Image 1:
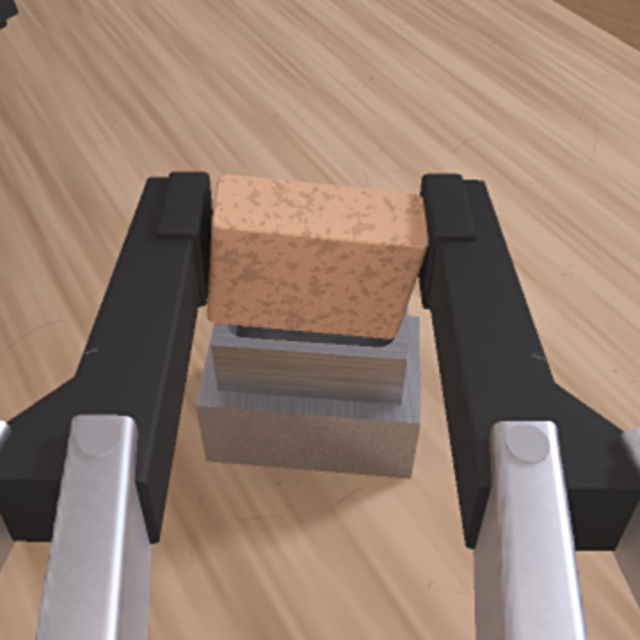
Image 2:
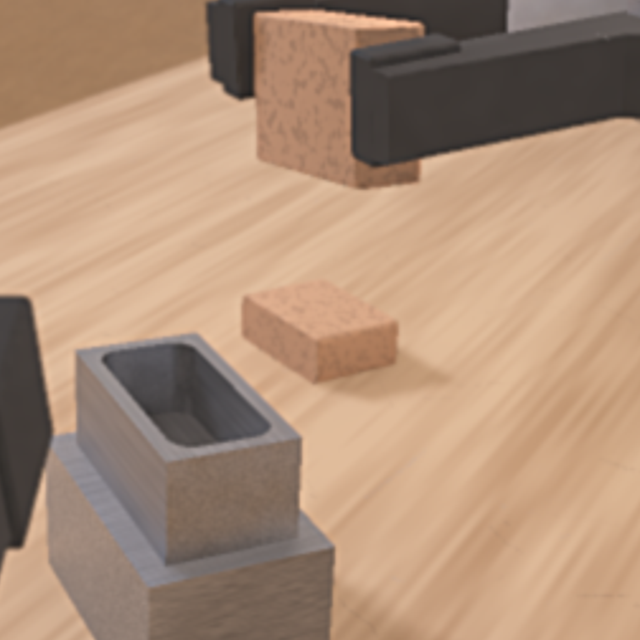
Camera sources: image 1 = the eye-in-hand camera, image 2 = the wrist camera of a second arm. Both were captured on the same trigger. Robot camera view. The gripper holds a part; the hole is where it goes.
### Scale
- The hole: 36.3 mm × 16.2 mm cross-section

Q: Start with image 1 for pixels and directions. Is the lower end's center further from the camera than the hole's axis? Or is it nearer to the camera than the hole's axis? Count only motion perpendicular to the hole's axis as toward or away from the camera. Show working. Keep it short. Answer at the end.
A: Image 1: lower end at [303, 304], hole at [312, 312]
Image 2: lower end at [335, 170], hole at [182, 391]
Let g be the gap along the axis, d the offset away from image 1's camera, and s the offset to the right in image 1
s ≈ -1.7 mm
In image 1 it looks 1.4 mm out along the axis: 0.63 g + 0.78 d + 0.01 s = 1.4
In image 2 it looks 34.0 mm out along the axis: 0.9 g - 0.2 d + 0.38 s = 34.0
Solving: g = 33.0 mm, d = -24.8 mm
So: nearer
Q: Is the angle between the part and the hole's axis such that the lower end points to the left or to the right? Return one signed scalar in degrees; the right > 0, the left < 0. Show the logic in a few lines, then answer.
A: Lower end at [303, 304]
20 mm back along its center line: [319, 221]
If it were straight, that would be at [301, 219]
The difference has a component of 17.6 px to the right
At about 6.68 px/mm, that's 17.6 / 6.68 = 2.6 mm
Its upper end leans asin(2.6 / 20) = 7° that way, so its lower end points to the left
So: -7
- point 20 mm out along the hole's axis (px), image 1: [312, 249]
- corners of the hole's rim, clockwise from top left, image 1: [236, 279], [396, 289], [395, 348], [224, 336]
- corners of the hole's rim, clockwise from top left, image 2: [94, 353], [188, 339], [280, 432], [176, 451]
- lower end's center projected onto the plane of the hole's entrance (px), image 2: [324, 366]
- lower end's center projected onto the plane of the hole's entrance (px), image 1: [305, 411]
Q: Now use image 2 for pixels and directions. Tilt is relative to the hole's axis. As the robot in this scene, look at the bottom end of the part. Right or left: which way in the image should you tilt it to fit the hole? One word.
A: left
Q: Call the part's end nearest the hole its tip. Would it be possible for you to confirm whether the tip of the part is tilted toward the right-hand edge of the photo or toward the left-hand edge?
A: It is tilted toward the right-hand edge.
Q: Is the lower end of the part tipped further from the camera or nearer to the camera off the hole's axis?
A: nearer
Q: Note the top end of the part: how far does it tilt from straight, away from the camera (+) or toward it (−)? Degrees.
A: 7°
